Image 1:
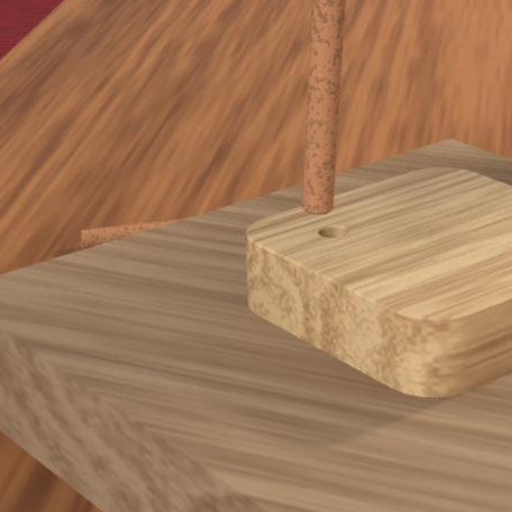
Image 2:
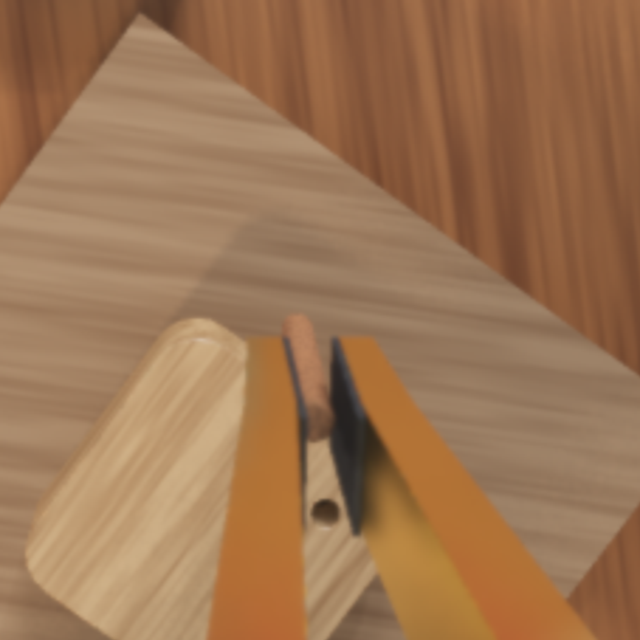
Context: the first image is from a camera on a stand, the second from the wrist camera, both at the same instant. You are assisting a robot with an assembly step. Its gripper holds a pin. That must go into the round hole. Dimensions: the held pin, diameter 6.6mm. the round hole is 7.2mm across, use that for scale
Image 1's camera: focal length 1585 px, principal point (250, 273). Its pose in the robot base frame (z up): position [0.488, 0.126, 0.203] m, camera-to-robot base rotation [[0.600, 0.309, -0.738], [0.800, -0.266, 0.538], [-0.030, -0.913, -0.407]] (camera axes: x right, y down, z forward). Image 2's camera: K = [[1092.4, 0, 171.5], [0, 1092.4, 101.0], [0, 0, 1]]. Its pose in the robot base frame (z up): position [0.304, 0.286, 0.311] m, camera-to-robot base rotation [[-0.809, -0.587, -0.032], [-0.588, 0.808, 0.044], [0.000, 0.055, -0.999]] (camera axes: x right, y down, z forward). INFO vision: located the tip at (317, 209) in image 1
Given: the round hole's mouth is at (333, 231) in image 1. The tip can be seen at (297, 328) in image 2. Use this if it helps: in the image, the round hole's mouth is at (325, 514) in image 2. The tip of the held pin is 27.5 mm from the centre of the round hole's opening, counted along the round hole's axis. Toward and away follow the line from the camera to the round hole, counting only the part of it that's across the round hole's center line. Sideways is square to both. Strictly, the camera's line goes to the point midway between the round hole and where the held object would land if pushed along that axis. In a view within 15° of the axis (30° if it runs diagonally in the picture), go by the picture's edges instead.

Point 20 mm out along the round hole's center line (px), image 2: (338, 552)
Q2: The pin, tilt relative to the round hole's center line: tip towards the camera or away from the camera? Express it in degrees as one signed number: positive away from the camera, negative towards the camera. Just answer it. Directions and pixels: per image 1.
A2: +3
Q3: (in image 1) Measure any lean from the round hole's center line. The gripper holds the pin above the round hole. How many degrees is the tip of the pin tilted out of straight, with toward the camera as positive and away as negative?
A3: -3°
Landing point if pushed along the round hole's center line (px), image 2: (283, 298)
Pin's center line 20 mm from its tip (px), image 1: (322, 119)
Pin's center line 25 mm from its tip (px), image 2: (302, 359)
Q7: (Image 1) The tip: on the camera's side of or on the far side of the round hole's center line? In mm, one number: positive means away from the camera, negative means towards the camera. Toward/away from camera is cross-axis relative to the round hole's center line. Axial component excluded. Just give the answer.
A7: -53.8
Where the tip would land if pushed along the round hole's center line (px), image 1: (319, 326)
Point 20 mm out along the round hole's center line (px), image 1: (332, 155)
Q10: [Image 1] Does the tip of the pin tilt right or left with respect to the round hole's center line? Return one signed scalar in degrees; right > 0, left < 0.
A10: -4
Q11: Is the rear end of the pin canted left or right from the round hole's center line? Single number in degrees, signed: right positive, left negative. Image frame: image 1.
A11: +4
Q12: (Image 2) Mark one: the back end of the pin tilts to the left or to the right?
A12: left
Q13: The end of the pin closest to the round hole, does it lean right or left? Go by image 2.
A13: It leans right.
